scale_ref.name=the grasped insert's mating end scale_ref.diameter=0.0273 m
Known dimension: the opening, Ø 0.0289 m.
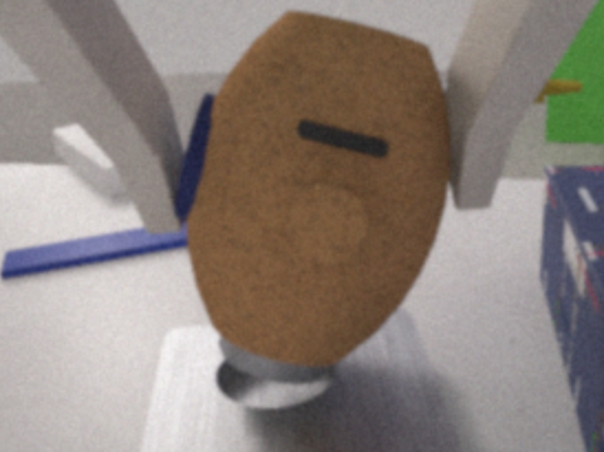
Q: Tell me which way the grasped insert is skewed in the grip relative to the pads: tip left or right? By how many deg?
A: Left, 19 degrees
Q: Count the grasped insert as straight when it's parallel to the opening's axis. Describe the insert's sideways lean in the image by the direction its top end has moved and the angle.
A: Right, 20°
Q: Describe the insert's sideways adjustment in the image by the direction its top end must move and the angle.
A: Left, 20°
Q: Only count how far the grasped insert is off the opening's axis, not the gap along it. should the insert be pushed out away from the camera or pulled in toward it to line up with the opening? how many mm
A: pushed out away from the camera, 2 mm
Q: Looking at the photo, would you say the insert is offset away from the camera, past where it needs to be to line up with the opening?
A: No
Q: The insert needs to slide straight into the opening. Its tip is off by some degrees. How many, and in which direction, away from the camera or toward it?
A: 9 degrees, toward the camera.
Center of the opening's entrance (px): (275, 371)
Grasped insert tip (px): (273, 359)
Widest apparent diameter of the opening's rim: 118 px
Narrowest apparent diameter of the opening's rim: 65 px
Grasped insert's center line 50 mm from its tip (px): (325, 156)
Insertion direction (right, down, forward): [0.08, 0.93, 0.35]
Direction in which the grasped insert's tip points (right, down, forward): [-0.24, 0.96, 0.16]
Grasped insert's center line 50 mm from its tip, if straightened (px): (250, 159)
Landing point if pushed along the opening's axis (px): (275, 376)
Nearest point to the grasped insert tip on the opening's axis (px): (273, 354)
